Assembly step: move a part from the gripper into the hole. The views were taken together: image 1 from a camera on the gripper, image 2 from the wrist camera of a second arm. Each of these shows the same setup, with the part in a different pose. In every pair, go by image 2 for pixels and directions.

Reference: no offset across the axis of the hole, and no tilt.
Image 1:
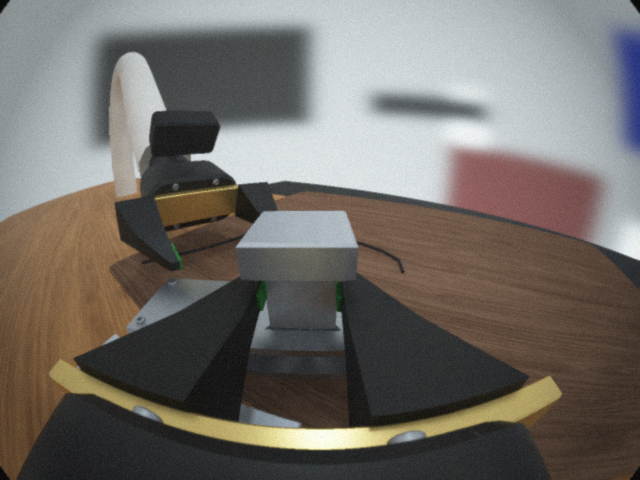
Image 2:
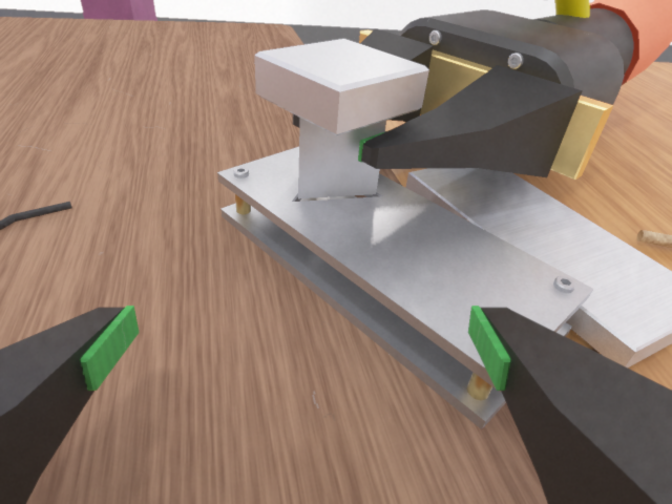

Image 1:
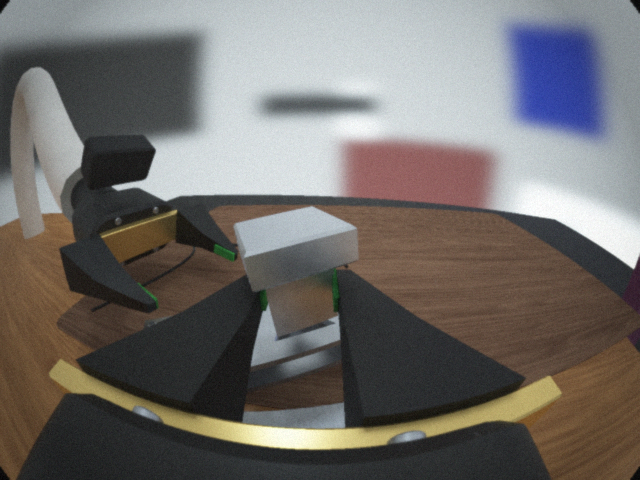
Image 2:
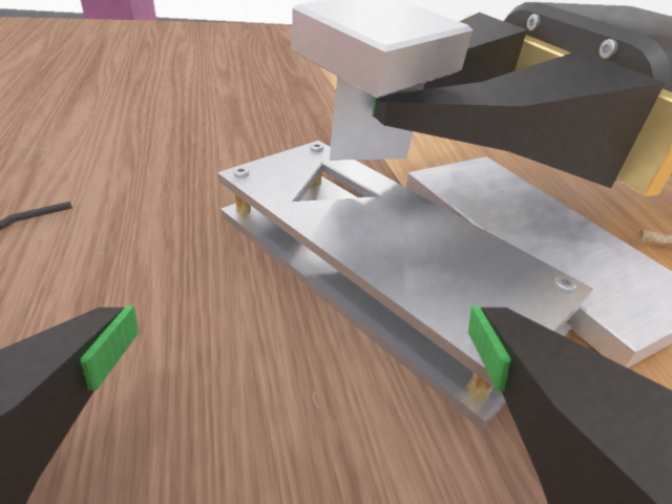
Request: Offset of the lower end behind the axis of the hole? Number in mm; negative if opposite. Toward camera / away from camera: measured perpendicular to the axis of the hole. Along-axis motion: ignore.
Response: 5.9

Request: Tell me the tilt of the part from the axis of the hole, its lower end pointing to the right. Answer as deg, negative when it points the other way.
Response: -1.8

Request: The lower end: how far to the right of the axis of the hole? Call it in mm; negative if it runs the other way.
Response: 8.5

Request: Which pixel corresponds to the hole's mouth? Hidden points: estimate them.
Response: (332, 185)

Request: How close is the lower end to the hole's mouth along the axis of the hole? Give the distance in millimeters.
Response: 11.4 mm

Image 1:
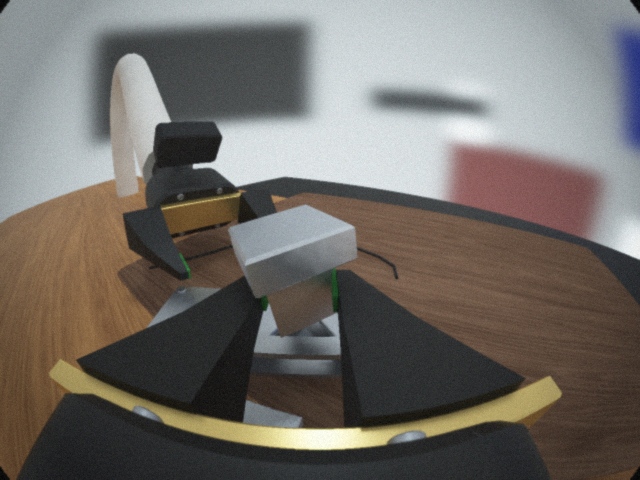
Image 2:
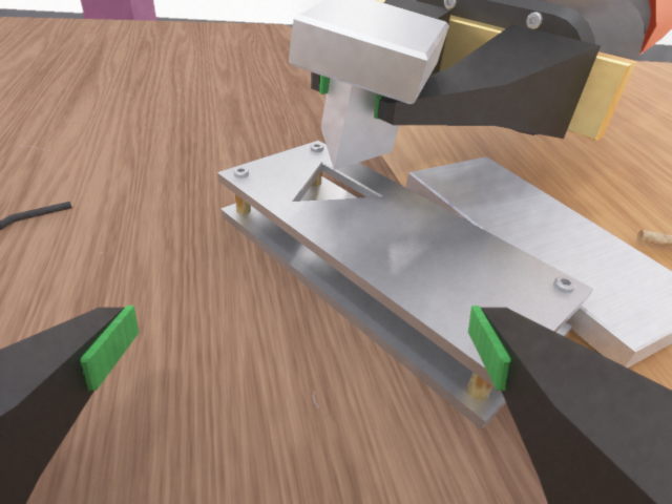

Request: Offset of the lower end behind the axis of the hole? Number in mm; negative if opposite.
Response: 4.9

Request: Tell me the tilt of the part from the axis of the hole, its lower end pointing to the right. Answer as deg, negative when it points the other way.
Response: -6.4

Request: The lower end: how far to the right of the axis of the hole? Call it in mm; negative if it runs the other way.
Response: 4.2

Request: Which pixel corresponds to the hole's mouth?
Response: (332, 185)

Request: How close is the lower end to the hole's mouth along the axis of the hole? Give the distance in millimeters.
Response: 10.8 mm

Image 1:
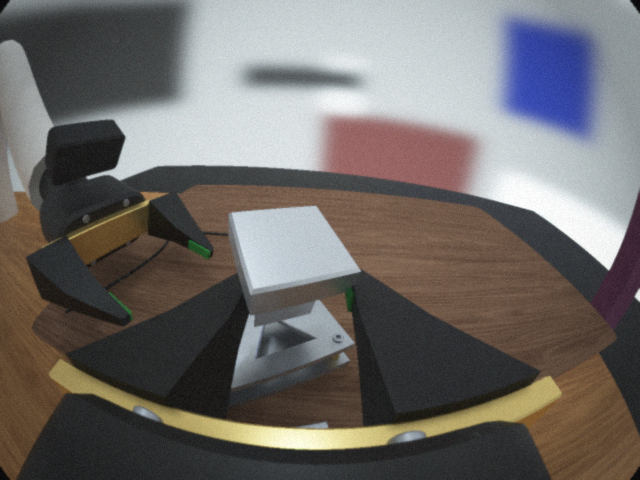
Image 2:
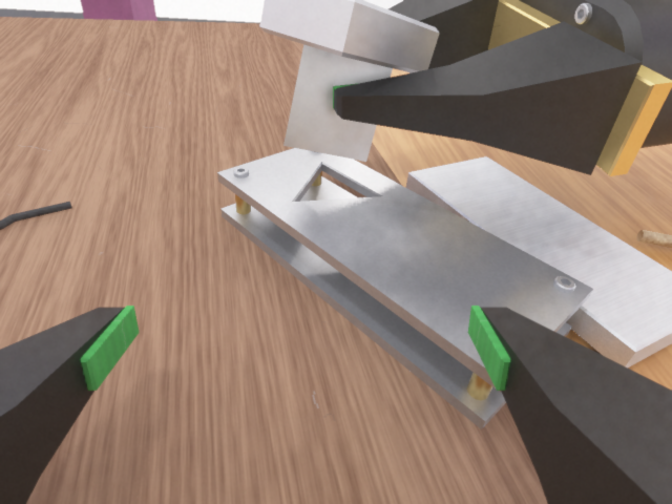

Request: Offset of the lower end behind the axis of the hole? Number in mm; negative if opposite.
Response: -1.9

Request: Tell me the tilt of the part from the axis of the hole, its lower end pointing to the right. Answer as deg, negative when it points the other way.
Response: -9.9

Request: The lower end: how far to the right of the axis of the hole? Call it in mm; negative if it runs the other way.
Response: -4.3

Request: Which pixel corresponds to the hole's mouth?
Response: (332, 185)

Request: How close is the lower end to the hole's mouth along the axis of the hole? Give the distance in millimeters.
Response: 13.8 mm
